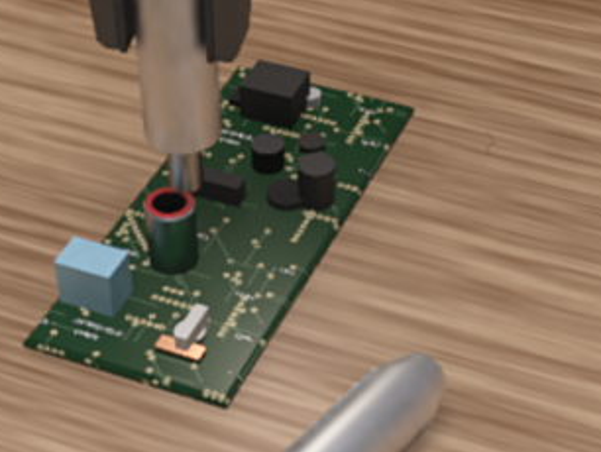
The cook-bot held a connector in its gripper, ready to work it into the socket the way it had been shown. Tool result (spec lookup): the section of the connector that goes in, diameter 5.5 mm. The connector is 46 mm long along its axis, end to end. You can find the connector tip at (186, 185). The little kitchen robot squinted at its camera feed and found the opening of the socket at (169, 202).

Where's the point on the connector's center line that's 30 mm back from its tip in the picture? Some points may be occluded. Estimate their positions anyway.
(175, 25)
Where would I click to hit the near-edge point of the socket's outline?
(170, 214)
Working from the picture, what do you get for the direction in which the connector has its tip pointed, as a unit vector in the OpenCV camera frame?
[0.03, 0.70, 0.72]
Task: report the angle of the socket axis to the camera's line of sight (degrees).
51°
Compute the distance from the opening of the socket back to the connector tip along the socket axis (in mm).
2.5 mm
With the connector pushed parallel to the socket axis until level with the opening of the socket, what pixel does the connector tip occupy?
(187, 197)
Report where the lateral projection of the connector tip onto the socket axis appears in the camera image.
(168, 190)
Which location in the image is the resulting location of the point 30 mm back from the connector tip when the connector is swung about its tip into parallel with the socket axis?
(175, 25)
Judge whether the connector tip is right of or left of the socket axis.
right
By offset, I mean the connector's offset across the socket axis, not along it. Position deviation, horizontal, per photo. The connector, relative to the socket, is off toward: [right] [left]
Right
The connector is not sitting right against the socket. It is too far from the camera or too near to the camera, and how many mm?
Too far from the camera, by 0.9 mm.
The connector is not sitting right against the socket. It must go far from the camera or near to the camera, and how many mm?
Near to the camera, by 0.9 mm.
